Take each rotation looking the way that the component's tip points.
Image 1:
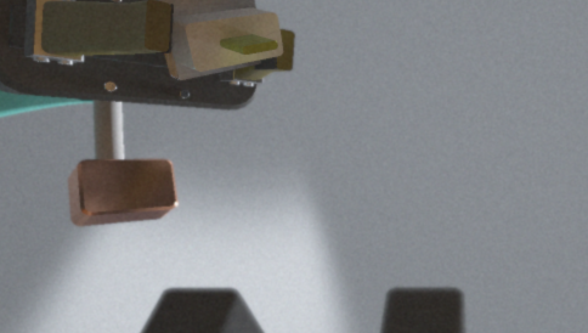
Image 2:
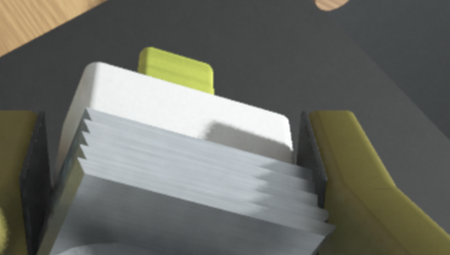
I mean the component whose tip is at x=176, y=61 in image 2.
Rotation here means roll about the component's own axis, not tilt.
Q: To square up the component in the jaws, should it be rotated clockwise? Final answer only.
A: No
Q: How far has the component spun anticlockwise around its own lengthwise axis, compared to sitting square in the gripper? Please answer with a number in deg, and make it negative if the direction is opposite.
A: -20
